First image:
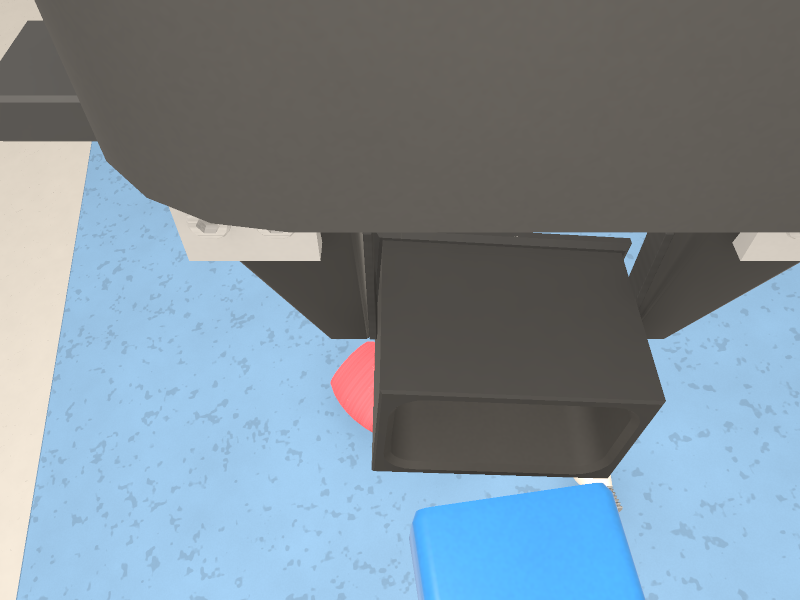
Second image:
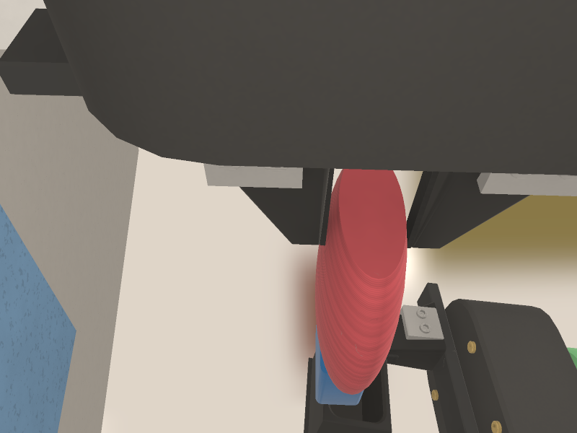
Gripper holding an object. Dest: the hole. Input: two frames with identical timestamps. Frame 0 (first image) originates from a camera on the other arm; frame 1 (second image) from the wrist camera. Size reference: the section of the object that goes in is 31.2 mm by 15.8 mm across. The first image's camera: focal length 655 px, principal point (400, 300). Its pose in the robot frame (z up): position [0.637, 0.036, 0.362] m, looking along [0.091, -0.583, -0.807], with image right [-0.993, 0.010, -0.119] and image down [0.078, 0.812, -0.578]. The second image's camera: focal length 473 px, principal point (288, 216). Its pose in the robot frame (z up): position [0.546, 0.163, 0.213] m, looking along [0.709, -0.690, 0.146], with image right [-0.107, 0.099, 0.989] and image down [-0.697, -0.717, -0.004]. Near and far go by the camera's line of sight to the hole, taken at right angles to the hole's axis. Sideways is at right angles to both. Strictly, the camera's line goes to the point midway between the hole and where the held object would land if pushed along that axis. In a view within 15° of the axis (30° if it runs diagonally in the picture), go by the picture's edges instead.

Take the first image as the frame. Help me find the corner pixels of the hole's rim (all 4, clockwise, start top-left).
(397, 402), (641, 412), (598, 472), (388, 465)

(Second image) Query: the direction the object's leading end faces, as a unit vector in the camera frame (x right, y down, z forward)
[-0.01, 0.62, 0.78]

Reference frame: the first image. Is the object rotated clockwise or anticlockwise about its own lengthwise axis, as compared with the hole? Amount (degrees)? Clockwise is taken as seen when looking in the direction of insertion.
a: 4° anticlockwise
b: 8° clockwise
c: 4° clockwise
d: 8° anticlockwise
a

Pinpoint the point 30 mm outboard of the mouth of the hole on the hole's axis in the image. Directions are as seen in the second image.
(379, 331)

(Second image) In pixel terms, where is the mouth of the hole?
(356, 373)

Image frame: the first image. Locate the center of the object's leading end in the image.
(504, 506)

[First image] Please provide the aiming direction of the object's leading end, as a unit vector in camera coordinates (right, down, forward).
[-0.15, -0.85, 0.50]

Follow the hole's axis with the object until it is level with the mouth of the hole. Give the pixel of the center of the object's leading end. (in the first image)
(500, 468)

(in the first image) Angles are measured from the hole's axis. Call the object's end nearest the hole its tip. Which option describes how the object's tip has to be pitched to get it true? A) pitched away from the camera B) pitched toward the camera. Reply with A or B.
A

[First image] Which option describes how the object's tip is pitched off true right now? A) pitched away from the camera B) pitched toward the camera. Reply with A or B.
B

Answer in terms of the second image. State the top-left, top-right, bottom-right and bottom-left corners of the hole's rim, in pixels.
(332, 330), (379, 338), (384, 423), (330, 414)

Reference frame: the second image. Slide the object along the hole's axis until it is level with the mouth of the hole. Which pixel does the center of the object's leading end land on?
(332, 371)

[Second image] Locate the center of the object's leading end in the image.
(336, 363)

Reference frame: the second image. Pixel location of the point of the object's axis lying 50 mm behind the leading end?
(350, 299)

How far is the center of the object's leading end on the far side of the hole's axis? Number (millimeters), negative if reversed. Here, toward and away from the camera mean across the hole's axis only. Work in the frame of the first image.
9.7

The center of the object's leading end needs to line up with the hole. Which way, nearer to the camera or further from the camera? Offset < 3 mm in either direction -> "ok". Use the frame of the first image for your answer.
nearer

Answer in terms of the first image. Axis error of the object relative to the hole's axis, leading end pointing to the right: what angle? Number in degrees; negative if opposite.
-7

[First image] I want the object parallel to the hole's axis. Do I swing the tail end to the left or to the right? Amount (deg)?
left, 7°

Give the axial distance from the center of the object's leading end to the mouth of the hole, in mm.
6.6 mm

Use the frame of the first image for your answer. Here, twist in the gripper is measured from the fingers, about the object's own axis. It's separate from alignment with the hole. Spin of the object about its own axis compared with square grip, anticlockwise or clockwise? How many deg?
0°

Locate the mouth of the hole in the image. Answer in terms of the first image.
(506, 440)

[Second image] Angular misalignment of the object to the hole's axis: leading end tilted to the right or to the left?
right

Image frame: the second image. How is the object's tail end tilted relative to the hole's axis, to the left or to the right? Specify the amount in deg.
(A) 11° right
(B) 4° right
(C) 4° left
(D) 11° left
C
